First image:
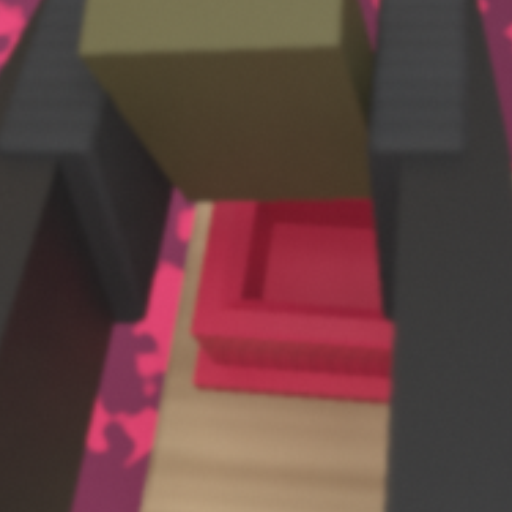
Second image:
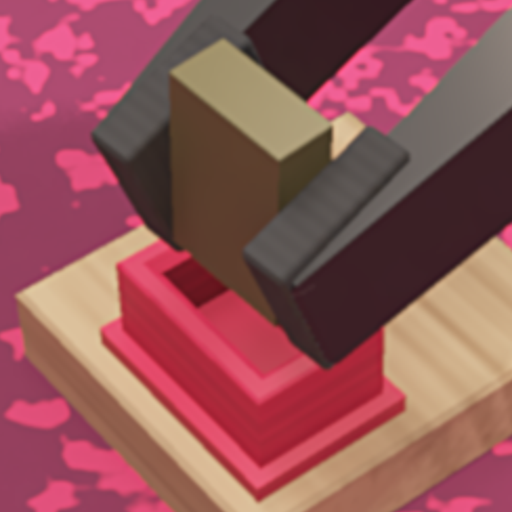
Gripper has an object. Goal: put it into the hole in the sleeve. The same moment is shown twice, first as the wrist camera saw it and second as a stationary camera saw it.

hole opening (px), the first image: (357, 244)
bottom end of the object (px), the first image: (290, 159)
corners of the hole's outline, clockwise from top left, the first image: (255, 181), (473, 196), (464, 311), (237, 294)
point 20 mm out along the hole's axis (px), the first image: (333, 159)
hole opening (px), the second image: (248, 293)
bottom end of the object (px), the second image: (249, 267)
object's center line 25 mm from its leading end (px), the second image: (250, 110)
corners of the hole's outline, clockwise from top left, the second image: (159, 265), (233, 223), (339, 321), (264, 366)
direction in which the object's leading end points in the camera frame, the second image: [-0.03, 0.63, 0.78]
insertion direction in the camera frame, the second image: [0.00, 0.66, 0.75]
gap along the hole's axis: 11.0 mm
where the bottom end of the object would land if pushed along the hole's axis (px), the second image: (251, 332)
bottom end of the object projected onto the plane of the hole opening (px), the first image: (307, 205)

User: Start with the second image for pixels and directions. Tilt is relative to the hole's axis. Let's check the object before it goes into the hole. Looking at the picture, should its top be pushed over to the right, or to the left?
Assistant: Left

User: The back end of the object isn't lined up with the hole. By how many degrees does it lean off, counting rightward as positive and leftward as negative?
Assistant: +2°

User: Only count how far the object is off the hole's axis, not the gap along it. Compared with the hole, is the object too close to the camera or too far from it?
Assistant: Too close

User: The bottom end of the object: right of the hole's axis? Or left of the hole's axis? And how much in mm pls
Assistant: right, 0.2 mm

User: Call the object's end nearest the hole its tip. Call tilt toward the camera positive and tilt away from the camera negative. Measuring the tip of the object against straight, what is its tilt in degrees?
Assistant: -2°

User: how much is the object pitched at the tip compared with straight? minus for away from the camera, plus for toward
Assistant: -2°

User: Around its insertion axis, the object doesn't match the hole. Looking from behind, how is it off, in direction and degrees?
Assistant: Counter-clockwise by 5°
